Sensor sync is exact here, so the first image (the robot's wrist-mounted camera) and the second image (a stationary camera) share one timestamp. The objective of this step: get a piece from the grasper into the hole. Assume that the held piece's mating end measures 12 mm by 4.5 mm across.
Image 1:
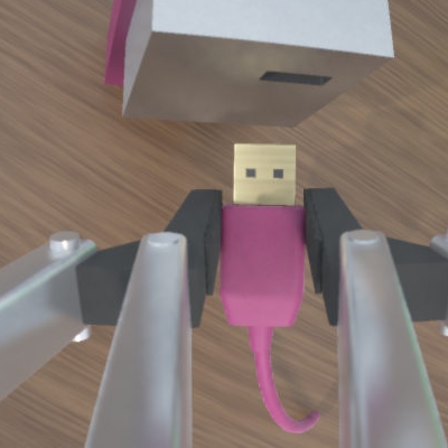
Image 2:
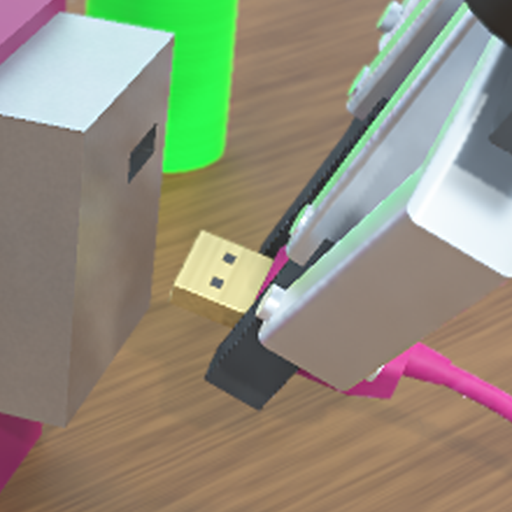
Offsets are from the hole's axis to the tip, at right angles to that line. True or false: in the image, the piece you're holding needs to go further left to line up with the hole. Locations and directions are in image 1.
False
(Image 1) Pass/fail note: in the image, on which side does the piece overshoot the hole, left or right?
Left
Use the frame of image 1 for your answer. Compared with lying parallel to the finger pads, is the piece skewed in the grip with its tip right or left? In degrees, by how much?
2 degrees right
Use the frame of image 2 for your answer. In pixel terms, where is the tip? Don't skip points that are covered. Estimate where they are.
x=184, y=265
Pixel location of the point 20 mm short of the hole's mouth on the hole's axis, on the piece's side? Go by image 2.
x=276, y=180
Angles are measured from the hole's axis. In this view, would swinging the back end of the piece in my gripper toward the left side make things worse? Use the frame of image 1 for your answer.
Yes
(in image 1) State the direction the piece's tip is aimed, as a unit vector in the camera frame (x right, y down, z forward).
[0.02, -1.00, 0.04]
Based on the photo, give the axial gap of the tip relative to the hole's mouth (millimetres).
8
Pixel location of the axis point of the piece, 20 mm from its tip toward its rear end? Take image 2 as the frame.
x=309, y=317
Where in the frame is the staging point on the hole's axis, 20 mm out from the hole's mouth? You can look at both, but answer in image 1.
x=300, y=191
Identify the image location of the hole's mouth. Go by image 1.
x=295, y=78
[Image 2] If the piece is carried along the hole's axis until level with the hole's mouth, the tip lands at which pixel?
x=132, y=254
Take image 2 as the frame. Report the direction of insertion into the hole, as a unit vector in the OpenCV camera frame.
[-0.95, -0.23, 0.22]
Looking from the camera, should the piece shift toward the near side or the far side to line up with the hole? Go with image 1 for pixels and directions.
Near side
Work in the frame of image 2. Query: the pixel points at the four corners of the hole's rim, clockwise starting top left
x=156, y=121, x=154, y=152, x=127, y=185, x=130, y=153
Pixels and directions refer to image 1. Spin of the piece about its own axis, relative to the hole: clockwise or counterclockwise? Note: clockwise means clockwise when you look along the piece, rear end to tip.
Counterclockwise
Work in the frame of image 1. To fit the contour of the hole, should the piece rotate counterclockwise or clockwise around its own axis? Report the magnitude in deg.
19 degrees clockwise
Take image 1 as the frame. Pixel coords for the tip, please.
x=265, y=144
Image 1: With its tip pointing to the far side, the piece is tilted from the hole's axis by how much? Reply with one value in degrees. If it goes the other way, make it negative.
-11
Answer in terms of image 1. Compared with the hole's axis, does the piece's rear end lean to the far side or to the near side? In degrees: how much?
11 degrees to the far side
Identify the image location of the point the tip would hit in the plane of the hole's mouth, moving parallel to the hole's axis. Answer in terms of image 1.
x=264, y=104
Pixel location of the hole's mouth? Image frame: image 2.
x=142, y=153
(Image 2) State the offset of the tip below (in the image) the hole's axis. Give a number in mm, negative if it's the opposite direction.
15
